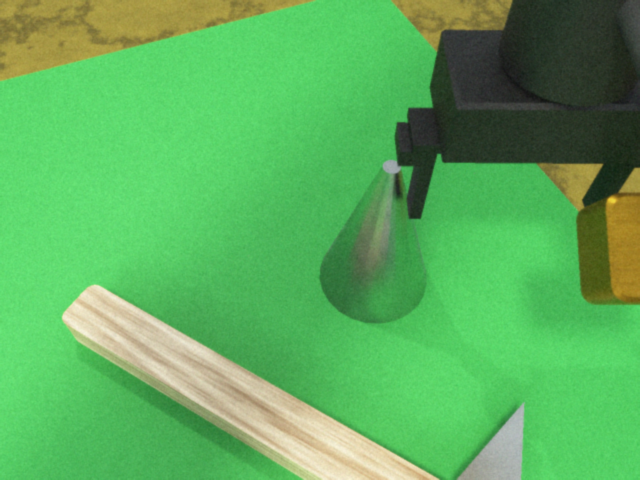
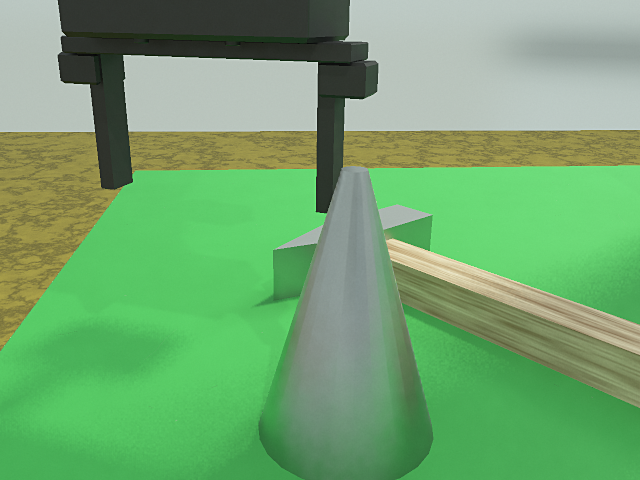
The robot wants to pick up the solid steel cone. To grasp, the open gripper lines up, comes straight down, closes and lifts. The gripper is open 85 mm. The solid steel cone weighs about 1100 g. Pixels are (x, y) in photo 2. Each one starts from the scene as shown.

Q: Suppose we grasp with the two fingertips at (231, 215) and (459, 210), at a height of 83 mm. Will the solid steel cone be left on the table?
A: Yes

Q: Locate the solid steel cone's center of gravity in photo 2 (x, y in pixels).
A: (347, 359)

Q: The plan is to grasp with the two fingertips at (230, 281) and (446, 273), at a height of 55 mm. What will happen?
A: It slips out of the fingers as they lift.
